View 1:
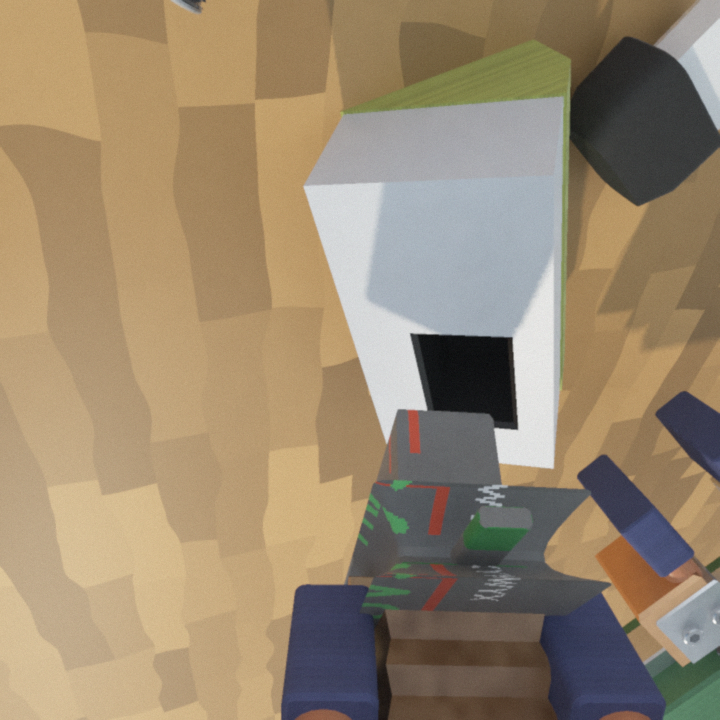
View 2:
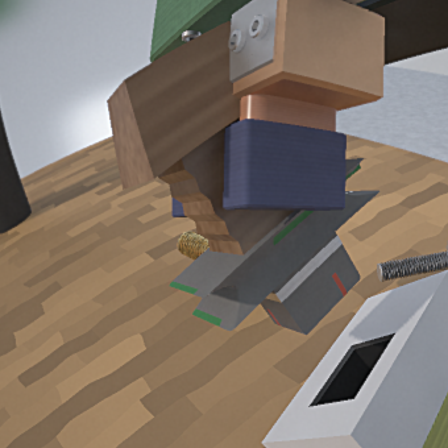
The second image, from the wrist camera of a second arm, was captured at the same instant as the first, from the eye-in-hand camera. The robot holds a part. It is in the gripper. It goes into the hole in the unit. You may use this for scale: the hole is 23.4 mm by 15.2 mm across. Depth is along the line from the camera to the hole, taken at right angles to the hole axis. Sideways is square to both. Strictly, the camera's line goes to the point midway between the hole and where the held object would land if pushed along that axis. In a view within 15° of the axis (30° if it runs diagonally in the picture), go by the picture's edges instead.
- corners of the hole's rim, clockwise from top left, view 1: (415, 337), (506, 341), (513, 426), (434, 420)
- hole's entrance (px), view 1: (467, 384)
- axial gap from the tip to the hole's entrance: 18 mm
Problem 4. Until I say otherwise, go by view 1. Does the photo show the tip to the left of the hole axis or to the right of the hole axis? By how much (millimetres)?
left, 4 mm
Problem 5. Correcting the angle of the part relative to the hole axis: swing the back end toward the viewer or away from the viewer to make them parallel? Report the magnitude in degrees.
toward, 4.6°
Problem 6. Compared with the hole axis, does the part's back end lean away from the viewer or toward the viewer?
away
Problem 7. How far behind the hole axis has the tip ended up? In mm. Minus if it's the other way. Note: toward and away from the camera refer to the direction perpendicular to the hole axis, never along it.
-6
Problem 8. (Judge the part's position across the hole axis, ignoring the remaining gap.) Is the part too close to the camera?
Yes.
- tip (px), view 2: (319, 302)
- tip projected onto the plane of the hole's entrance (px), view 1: (449, 358)
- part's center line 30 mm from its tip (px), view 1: (443, 657)
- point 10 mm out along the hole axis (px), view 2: (330, 340)
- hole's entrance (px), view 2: (352, 369)
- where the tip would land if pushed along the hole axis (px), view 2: (357, 354)
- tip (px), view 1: (429, 445)
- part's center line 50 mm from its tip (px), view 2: (214, 139)
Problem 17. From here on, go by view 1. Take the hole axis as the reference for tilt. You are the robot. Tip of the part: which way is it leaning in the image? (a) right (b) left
b
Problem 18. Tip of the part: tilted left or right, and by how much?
Left by 14.9°
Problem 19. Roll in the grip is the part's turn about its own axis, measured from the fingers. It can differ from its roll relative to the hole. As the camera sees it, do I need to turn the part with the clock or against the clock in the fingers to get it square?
against
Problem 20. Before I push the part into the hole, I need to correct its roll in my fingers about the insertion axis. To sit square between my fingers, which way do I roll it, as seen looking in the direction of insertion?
Counterclockwise
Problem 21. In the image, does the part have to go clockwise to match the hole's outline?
No.
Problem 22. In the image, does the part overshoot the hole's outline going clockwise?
Yes.
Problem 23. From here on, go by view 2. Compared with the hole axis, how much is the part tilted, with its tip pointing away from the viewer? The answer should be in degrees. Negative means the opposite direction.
15.3
